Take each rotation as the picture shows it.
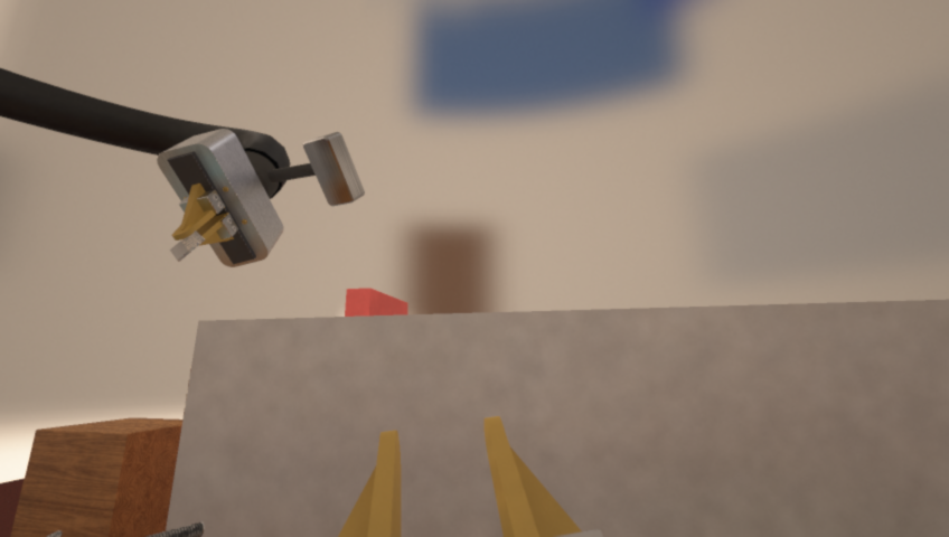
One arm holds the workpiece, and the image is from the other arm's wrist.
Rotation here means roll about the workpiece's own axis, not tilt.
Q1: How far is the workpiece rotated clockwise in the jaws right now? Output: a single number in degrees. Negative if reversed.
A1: -16
